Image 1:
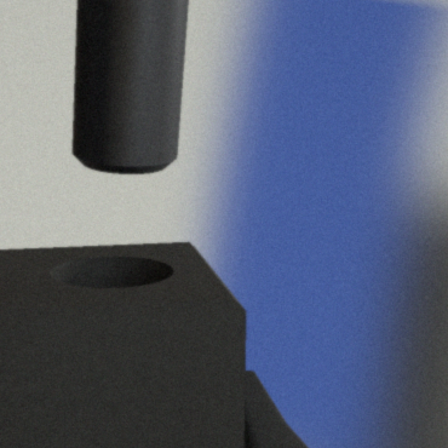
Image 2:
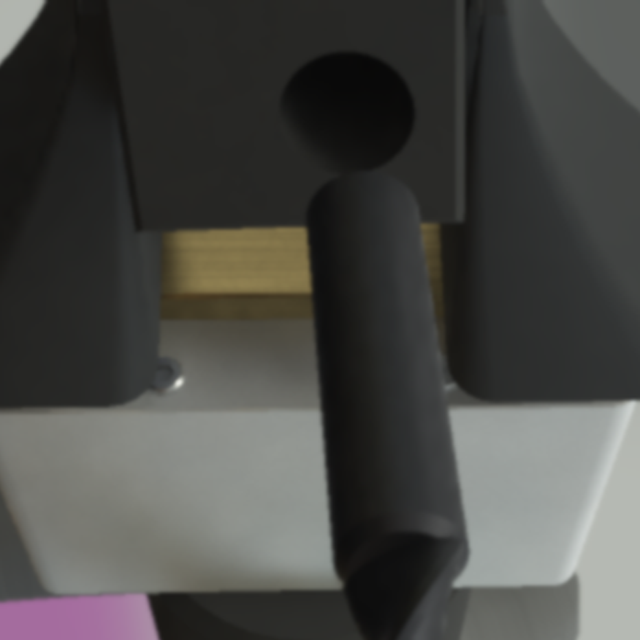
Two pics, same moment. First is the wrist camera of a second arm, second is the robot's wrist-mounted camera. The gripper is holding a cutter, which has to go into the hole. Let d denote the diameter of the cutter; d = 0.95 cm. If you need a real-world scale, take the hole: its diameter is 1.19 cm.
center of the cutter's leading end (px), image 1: (123,164)
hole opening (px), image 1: (111,271)
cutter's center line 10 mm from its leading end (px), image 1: (129,51)
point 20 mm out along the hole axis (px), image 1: (107,59)
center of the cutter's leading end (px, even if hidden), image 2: (361,211)
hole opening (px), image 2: (347,114)
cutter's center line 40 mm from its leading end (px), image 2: (403,572)
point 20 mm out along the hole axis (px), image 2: (348,241)
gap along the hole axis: 10.8 mm
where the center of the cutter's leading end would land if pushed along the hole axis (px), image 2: (360,145)
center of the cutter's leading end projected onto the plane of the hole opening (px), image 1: (125,279)
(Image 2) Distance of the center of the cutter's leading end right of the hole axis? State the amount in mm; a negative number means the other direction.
1.1
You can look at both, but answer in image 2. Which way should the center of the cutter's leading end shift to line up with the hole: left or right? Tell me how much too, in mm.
left, 1.1 mm
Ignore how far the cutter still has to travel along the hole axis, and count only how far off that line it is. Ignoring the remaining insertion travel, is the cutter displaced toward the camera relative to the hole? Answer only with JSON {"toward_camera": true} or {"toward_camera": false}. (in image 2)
{"toward_camera": false}
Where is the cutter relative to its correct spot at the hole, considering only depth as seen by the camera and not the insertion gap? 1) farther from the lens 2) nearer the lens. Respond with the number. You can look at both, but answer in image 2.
1
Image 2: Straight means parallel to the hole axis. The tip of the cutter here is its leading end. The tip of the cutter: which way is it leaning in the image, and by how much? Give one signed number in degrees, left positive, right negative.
3°
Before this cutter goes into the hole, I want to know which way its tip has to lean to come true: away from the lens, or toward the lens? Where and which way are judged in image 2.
Away from the lens
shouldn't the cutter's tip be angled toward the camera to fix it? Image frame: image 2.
no
